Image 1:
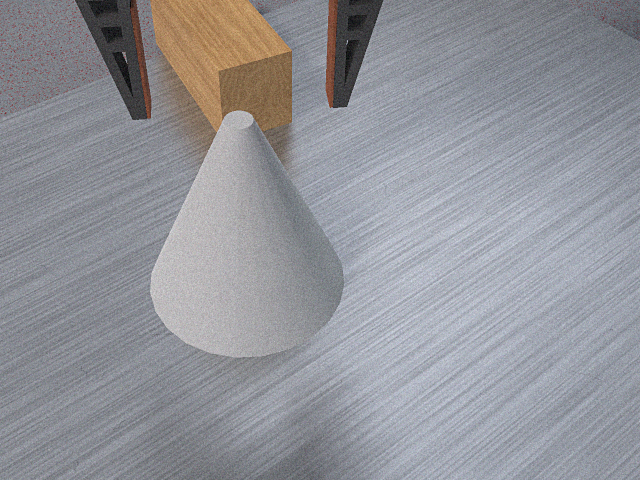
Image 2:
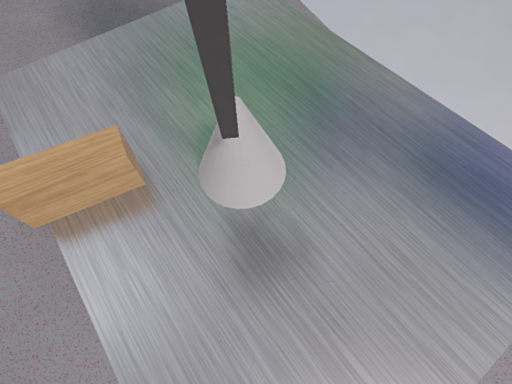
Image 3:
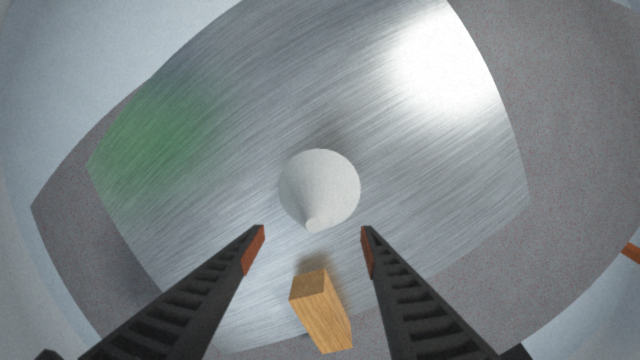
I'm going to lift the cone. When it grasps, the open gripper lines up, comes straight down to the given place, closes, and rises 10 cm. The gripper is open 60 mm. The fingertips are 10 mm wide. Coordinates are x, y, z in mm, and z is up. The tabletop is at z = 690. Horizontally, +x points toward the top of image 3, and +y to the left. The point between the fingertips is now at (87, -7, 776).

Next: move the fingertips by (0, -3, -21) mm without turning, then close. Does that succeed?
Yes.

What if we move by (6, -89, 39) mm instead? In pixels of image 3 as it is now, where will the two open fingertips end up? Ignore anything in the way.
(428, 256) and (515, 244)

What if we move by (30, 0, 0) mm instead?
(261, 185) and (363, 186)

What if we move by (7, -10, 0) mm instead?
(279, 223) and (376, 223)

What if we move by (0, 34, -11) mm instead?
(222, 222) and (306, 225)

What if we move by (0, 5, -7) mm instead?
(260, 227) and (352, 229)

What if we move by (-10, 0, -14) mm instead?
(270, 236) and (357, 238)

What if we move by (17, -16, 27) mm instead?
(280, 226) and (401, 225)

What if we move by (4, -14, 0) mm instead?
(286, 226) and (383, 226)
